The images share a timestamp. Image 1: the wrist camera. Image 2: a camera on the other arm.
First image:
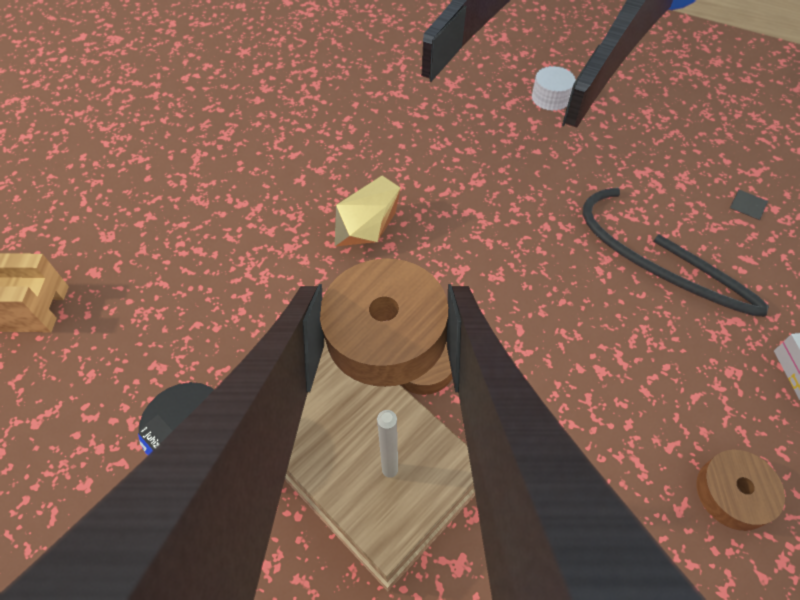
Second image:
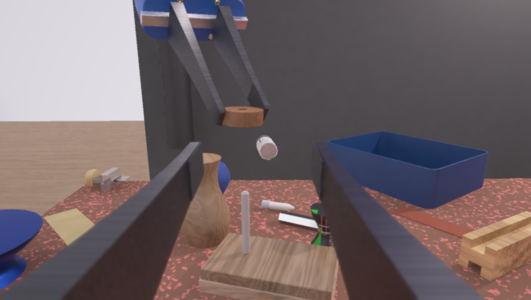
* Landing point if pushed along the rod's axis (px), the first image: (390, 416)
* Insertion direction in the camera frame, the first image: [0.01, 0.55, 0.83]
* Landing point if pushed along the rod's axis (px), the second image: (243, 191)
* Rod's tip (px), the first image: (386, 417)
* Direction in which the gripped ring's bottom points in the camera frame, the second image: [-0.04, 0.97, 0.26]
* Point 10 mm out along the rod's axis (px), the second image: (244, 179)
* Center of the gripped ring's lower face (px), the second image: (242, 123)
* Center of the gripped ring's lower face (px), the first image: (386, 332)
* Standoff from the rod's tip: 53.6 mm
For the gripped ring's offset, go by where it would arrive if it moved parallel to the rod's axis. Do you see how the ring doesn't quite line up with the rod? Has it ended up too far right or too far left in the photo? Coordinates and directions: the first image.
It's ended up too far right.
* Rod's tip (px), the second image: (245, 191)
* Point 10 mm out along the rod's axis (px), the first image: (386, 404)
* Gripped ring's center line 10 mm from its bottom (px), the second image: (242, 110)
